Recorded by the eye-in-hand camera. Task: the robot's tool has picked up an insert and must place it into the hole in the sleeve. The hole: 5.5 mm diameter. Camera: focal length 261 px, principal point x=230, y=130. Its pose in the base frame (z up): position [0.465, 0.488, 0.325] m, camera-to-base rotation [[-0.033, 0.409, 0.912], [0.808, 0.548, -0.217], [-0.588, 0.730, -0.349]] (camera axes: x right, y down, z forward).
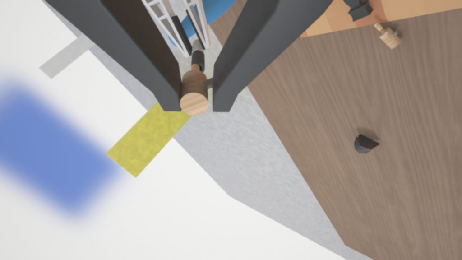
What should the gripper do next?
Move the insert 1.6 mm right and 0.9 mm to the far side. Then push it straight in.

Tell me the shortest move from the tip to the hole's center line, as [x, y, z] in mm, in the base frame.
[1.0, 1.4, -0.6]

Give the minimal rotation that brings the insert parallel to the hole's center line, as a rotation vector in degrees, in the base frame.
[0, 1, 0]

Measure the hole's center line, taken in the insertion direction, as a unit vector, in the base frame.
[0.38, -0.60, -0.71]
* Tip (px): x=195, y=67
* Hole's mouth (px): x=197, y=68
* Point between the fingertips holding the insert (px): x=197, y=97
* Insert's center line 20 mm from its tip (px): x=194, y=85
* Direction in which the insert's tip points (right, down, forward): [-0.08, -0.68, 0.73]
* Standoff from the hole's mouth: 0.2 mm
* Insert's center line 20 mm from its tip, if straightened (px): x=194, y=85
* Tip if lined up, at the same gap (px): x=197, y=68
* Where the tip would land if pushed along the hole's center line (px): x=195, y=67
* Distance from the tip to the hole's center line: 1.9 mm
